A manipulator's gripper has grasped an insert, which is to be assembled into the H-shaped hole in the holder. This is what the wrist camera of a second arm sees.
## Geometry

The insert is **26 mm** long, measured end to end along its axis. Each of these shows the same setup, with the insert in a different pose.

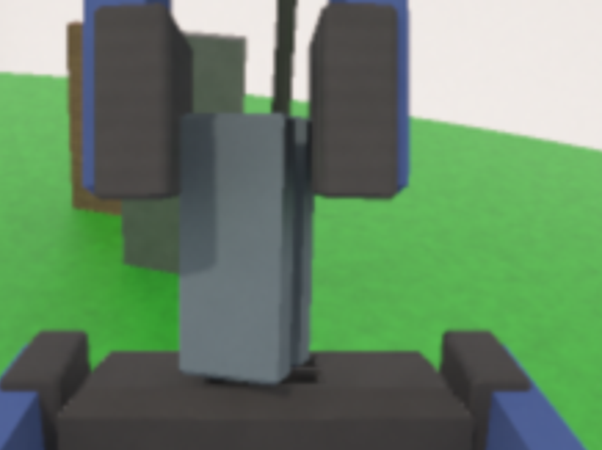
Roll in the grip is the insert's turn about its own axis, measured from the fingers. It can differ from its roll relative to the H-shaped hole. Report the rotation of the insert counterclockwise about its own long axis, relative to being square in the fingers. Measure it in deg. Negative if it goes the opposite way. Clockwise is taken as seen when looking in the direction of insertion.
-20

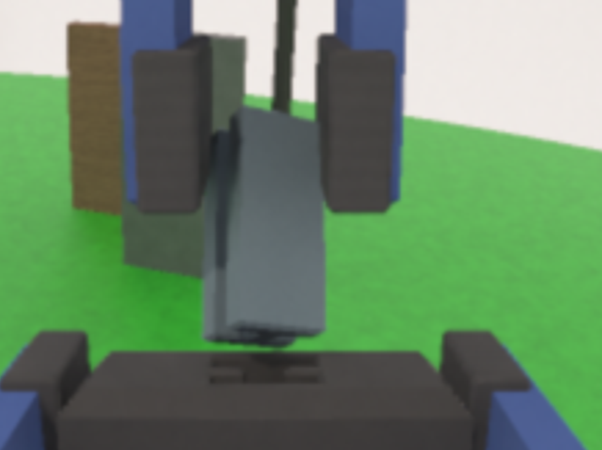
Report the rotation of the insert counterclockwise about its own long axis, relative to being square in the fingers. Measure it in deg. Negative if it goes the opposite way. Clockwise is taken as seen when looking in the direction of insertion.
26

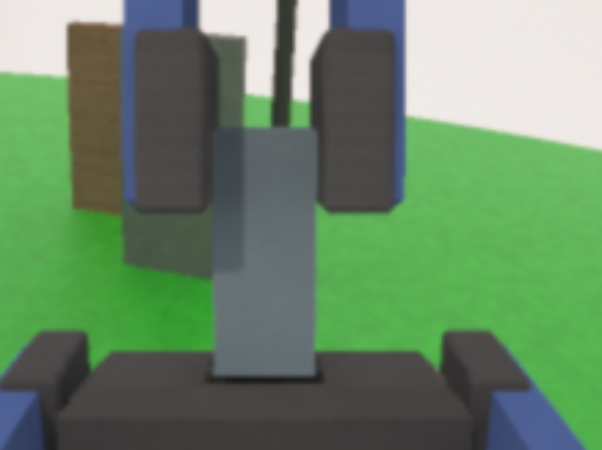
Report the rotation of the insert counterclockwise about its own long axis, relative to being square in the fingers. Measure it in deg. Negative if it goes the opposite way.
0

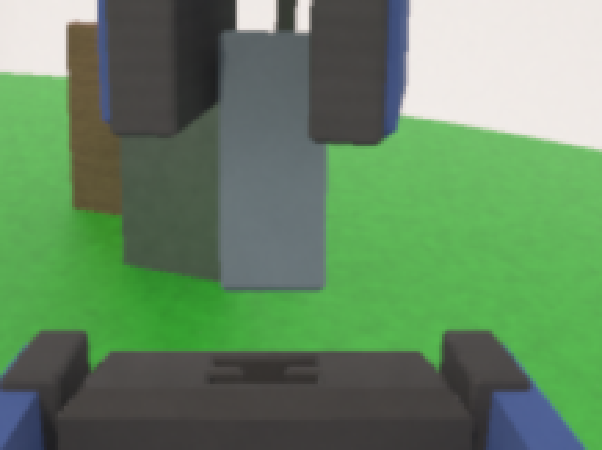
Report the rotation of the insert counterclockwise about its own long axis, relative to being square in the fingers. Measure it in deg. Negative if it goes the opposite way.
11

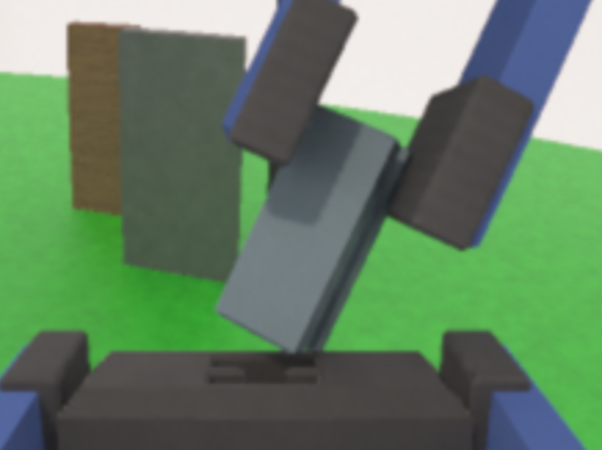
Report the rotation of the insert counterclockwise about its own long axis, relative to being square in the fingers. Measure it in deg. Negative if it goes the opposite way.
-24

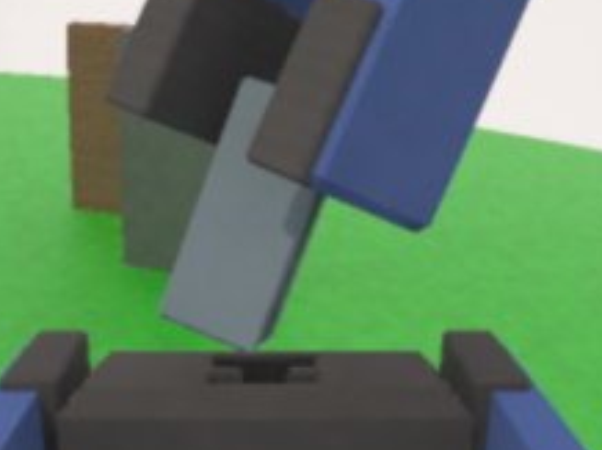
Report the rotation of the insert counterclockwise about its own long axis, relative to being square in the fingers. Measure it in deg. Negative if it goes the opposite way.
24

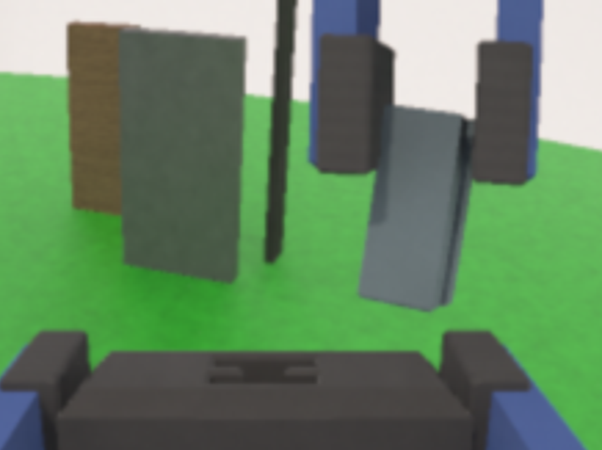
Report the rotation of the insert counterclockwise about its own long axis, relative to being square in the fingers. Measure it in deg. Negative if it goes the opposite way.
-13
